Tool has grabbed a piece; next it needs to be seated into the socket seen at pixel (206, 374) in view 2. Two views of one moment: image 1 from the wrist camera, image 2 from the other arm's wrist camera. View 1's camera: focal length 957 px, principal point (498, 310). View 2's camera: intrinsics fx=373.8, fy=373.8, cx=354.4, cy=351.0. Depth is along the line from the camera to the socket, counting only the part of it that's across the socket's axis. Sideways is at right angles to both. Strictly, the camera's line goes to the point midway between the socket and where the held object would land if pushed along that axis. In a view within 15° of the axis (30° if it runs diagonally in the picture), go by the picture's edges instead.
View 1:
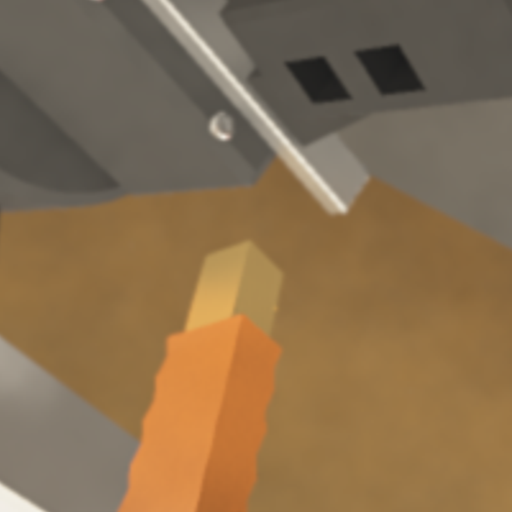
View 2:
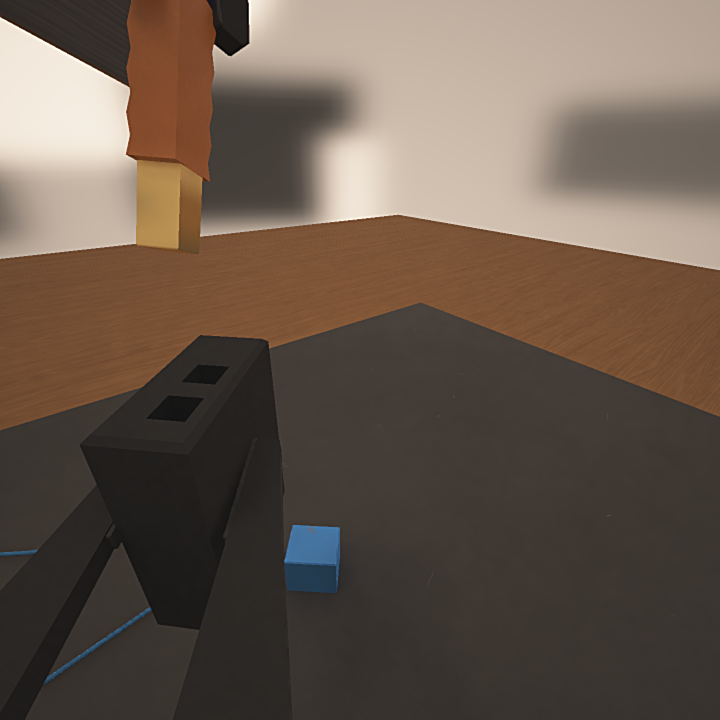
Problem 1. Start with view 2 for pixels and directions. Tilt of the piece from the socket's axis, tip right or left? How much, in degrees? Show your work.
Tip at (169, 250)
30 mm back along its center line: (174, 55)
If it were straight, that would be at (119, 20)
The difference has a component of 51.6 px right
At about 7.75 px/mm, that's 51.6 / 7.75 = 6.7 mm
Its tail end leans asin(6.7 / 30) = 13° that way, so its tip points left
Answer: 13° left

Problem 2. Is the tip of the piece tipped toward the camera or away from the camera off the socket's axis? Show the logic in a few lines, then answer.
If it were straight, the piece would be seen about 78° from end-on
It's seen about 93° from end-on
Its tail end leans 93 - 78 = 15° away from the camera, so its tip points toward the camera
Answer: Toward

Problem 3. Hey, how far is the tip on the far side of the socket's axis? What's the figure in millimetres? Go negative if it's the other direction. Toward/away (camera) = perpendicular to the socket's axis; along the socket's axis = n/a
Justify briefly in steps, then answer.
View 2: tip at (169, 250), socket at (206, 374)
View 1: tip at (245, 263), socket at (390, 70)
Let g be the gap along the axis, d the offset away from view 2's camera, and s the offset to the right in view 2
s ≈ -1.9 mm
In view 2 it looks 21.8 mm out along the axis: 0.87 g + 0.49 d + 0.01 s = 21.8
In view 1 it looks 31.1 mm out along the axis: 0.76 g - 0.64 d + 0.06 s = 31.1
Solving: g = 31.5 mm, d = -11.4 mm
Answer: -11.4

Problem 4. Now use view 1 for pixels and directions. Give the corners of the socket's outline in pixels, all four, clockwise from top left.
(353, 51), (398, 43), (426, 90), (381, 95)

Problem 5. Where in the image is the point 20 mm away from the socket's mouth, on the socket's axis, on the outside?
(326, 173)

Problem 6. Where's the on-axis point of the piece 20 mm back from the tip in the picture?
(213, 390)

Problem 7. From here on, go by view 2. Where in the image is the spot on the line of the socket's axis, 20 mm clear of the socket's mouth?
(189, 292)

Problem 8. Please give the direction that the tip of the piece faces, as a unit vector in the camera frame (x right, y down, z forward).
[-0.10, 0.98, 0.15]

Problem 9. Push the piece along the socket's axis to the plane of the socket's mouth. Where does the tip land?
(202, 401)

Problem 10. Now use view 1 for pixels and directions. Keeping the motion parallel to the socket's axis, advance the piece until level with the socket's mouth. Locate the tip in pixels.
(347, 101)

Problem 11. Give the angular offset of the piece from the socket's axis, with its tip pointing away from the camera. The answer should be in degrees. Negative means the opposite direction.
14

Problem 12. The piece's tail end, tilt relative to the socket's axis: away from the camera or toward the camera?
Toward
